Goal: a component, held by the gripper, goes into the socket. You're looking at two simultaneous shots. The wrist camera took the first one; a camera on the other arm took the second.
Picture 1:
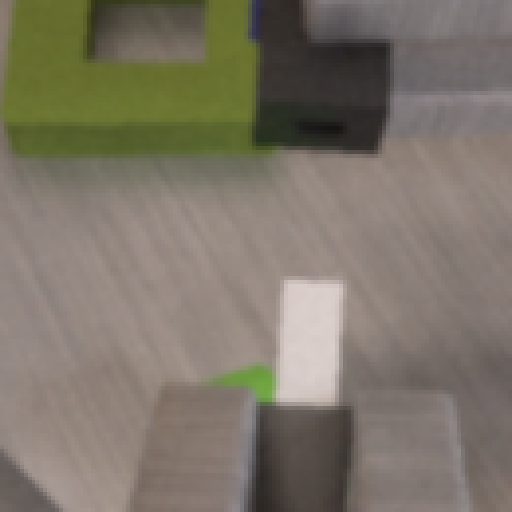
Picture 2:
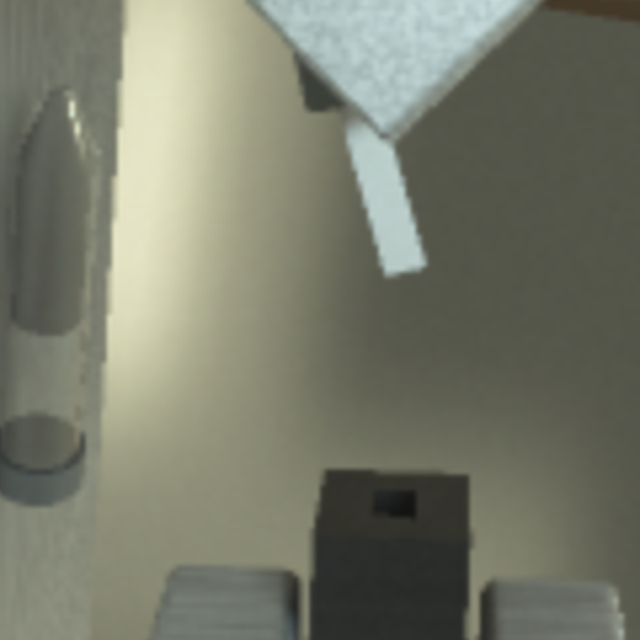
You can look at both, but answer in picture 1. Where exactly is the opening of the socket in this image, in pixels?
(319, 128)
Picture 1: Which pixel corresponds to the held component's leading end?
(313, 281)
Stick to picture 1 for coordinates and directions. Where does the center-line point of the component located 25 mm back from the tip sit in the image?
(302, 471)
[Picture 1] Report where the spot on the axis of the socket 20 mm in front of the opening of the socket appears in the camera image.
(313, 259)
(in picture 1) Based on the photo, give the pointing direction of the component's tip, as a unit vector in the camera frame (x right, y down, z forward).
[0.05, -0.99, 0.15]
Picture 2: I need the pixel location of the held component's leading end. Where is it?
(403, 264)
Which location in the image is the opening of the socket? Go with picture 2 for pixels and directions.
(394, 503)
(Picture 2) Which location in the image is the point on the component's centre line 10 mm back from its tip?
(375, 160)
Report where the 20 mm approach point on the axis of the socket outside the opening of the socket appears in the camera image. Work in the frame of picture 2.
(401, 298)
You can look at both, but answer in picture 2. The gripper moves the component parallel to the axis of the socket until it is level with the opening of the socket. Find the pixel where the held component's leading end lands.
(395, 503)
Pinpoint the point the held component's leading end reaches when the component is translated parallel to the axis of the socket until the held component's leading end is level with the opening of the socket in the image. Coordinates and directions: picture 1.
(319, 128)
